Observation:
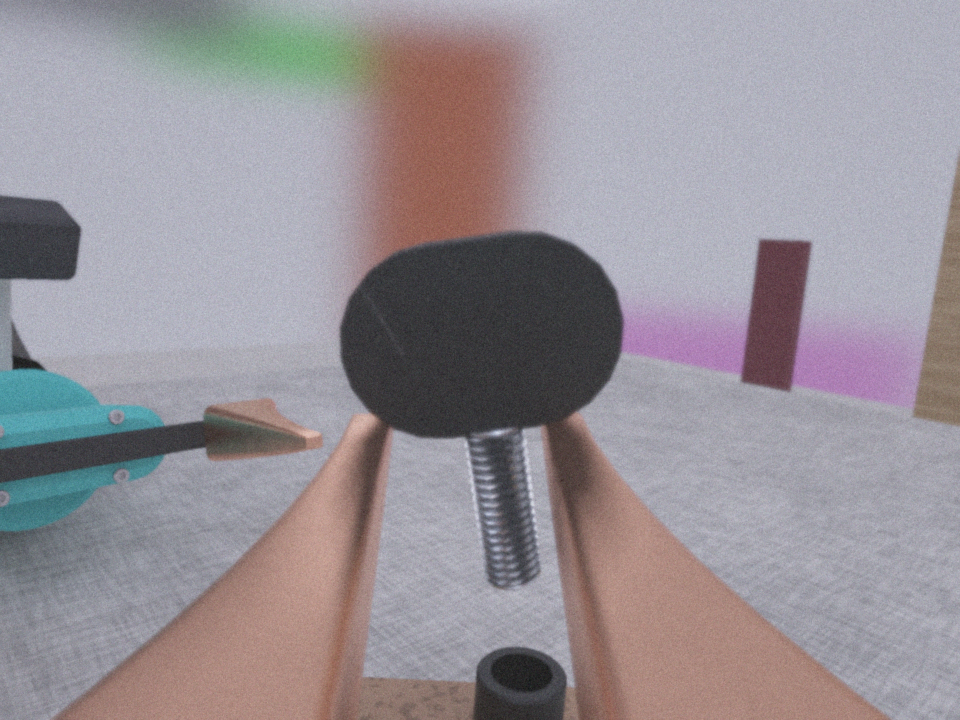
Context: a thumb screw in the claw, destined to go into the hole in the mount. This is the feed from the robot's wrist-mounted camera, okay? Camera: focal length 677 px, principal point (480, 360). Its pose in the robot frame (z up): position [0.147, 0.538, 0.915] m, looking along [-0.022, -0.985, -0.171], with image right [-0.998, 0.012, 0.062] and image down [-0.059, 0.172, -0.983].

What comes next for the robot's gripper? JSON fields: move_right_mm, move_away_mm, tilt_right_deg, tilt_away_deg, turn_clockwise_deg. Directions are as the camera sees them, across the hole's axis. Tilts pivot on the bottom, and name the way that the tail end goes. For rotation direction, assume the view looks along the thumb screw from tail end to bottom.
{"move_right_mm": 2.7, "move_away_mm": -2.5, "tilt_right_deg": 10, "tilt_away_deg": 7, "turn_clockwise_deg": 0}

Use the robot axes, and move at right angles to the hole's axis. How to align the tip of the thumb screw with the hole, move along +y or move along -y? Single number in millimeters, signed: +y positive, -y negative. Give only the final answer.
2.8

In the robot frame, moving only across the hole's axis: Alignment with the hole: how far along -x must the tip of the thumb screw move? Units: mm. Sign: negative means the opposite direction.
2.4

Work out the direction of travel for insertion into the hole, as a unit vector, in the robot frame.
[0.00, 0.00, -1.00]

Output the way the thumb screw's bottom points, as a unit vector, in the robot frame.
[-0.19, -0.09, -0.98]

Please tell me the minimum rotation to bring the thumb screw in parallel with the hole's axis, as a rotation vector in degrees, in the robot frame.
[5, -11, 0]
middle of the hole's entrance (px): (521, 672)
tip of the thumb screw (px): (513, 575)
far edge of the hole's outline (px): (522, 653)
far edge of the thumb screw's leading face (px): (514, 559)
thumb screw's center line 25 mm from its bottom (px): (495, 439)
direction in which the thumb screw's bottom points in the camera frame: [0.13, 0.96, 0.26]
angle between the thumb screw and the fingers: 106°
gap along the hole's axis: 16.3 mm
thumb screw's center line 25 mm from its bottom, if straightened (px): (524, 434)
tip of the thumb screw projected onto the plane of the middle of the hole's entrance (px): (506, 661)
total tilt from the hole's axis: 12°
